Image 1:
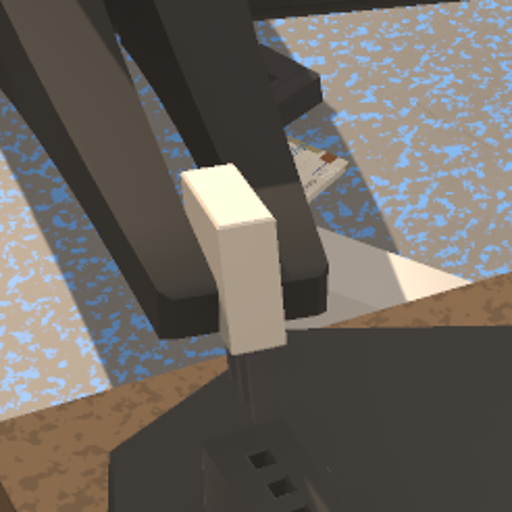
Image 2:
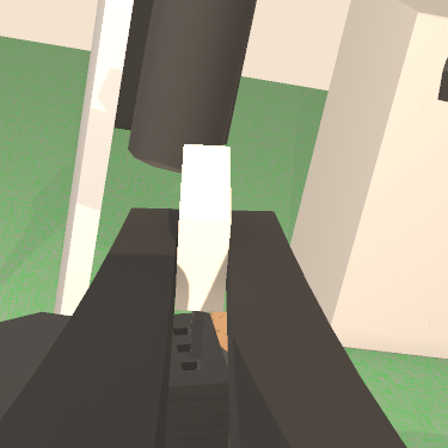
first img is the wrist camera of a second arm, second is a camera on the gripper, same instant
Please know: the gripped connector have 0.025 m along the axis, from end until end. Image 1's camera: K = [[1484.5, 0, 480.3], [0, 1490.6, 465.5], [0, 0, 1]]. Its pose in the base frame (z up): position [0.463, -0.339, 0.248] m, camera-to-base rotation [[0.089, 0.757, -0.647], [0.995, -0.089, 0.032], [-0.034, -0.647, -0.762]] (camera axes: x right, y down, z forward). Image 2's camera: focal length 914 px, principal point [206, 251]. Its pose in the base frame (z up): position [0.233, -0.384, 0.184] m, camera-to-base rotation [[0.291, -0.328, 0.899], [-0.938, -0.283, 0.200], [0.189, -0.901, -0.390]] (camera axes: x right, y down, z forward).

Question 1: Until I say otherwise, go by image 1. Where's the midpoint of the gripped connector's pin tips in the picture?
[248, 398]
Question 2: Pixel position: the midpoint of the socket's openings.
[280, 486]
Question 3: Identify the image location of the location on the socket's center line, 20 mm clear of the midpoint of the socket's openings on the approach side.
[283, 355]
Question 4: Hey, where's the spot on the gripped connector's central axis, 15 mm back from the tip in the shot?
[235, 280]
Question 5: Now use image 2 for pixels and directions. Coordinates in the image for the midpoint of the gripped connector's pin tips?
[196, 328]
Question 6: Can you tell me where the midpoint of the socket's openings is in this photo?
[185, 346]
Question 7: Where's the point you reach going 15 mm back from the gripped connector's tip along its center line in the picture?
[202, 244]
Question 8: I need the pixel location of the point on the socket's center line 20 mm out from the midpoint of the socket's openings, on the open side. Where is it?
[187, 225]
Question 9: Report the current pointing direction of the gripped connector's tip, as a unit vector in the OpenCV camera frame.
[-0.05, 0.79, 0.61]
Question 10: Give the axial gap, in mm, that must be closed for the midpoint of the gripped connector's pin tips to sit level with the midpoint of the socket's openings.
7 mm
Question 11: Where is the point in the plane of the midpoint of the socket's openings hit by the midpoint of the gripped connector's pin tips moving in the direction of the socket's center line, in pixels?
[195, 374]
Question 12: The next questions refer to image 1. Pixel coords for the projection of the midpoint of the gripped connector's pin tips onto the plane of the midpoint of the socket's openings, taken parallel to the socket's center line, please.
[248, 445]
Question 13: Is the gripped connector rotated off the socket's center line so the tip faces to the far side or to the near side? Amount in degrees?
12° to the near side
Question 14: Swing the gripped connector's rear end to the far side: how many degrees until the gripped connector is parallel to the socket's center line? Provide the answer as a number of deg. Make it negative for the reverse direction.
-12
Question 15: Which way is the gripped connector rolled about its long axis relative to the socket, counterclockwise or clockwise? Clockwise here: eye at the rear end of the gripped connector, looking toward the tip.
clockwise
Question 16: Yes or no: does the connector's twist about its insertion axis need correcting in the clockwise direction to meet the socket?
No
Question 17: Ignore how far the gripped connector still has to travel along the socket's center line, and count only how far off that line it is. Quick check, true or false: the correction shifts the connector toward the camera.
True
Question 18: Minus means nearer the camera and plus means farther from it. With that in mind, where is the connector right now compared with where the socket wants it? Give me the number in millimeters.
+7 mm
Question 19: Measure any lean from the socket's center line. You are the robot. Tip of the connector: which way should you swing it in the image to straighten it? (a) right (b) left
b
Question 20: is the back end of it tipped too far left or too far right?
left
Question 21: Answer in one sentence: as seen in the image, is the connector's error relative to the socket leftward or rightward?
Its error is leftward.
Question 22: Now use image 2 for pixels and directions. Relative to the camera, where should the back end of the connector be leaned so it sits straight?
Away from the camera
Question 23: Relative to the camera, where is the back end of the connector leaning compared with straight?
Toward the camera
